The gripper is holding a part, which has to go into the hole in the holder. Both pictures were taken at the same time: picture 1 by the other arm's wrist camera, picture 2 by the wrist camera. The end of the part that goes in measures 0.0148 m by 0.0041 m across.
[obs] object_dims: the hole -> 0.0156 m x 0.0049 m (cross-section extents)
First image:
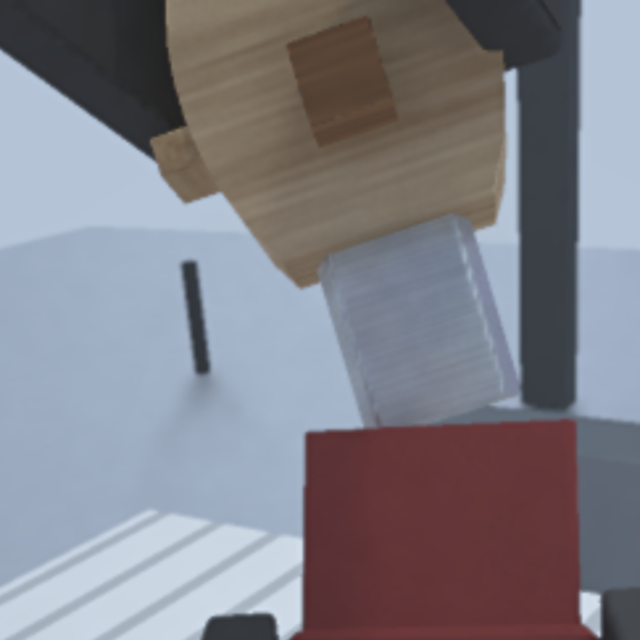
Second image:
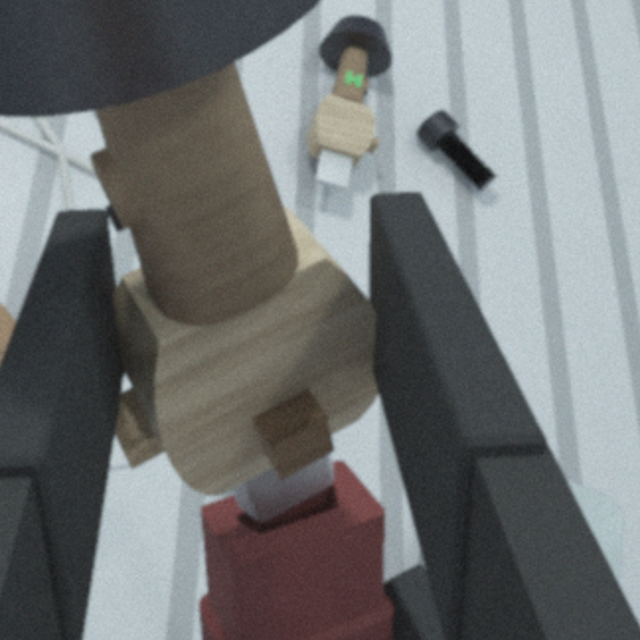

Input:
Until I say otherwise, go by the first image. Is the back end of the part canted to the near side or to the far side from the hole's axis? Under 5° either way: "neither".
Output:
near side

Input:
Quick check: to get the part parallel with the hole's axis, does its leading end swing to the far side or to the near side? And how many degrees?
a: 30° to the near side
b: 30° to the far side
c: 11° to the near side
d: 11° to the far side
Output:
c

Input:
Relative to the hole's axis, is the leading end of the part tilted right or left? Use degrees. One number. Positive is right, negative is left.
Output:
16

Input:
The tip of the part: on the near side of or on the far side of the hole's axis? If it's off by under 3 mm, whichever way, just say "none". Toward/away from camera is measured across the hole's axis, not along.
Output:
none
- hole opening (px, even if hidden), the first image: (443, 448)
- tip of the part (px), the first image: (443, 415)
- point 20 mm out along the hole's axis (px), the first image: (442, 243)
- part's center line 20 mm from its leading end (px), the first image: (380, 204)
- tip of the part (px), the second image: (291, 492)
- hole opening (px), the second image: (291, 509)
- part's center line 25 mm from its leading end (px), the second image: (258, 385)
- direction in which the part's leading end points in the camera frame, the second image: [0.23, 0.72, 0.66]
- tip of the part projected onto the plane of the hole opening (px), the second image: (292, 509)
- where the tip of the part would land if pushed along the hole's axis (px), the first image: (444, 448)

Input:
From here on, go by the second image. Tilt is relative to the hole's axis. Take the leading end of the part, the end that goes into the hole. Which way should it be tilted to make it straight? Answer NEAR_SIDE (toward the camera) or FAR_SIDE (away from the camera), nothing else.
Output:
NEAR_SIDE

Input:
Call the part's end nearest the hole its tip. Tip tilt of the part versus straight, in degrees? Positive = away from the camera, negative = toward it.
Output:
+18°
